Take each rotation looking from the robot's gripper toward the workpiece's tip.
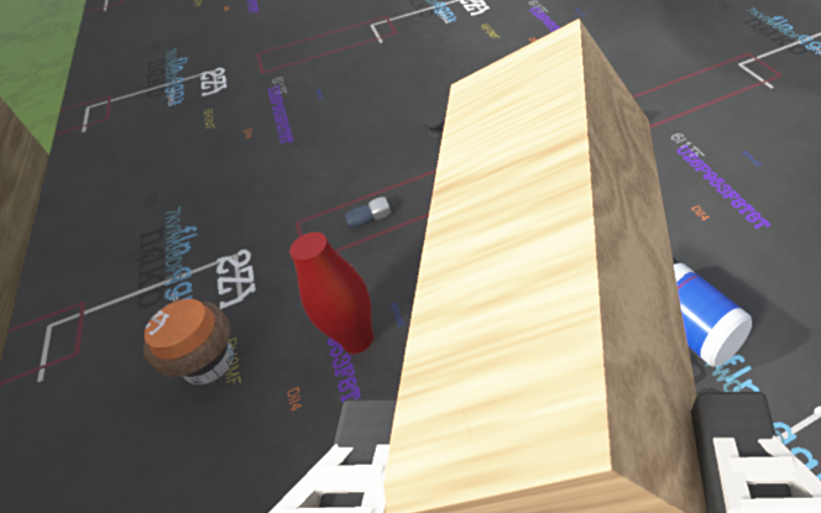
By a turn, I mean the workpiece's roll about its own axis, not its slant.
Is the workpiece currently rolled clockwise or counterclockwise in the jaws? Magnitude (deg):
Counterclockwise, 31°
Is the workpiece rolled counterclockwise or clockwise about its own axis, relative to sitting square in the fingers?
Counterclockwise
